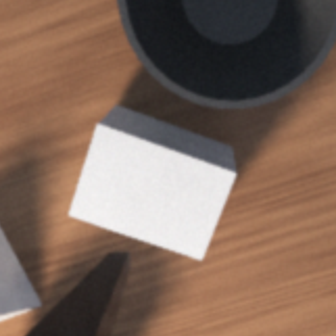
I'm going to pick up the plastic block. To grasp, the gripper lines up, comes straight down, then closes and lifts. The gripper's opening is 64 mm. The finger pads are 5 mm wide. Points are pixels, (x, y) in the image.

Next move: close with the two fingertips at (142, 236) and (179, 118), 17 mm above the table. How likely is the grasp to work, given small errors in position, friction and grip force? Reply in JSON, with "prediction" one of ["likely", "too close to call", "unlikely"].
{"prediction": "likely"}
